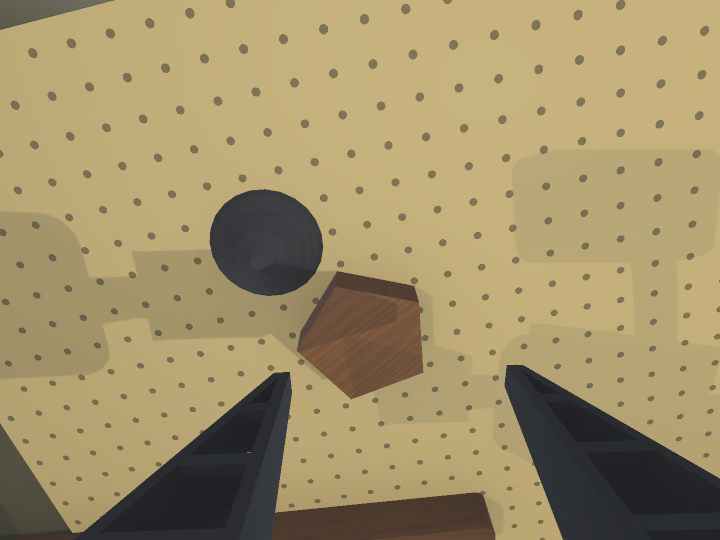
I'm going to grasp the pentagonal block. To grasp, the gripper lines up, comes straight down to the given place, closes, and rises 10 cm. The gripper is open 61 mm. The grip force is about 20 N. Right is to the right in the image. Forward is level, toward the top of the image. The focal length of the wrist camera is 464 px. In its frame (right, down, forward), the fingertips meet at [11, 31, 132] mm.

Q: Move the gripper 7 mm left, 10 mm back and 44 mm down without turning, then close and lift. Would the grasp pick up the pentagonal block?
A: Yes.

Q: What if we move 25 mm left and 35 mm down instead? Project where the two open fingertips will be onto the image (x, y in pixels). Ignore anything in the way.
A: [231, 322] and [404, 316]

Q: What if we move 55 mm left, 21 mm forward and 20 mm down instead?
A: [116, 287] and [316, 281]

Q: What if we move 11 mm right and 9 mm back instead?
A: [331, 408] and [539, 401]

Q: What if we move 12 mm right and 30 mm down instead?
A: [336, 329] and [513, 323]

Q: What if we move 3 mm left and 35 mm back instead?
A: [287, 474] and [482, 467]

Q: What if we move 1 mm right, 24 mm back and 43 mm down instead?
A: [309, 365] and [465, 360]
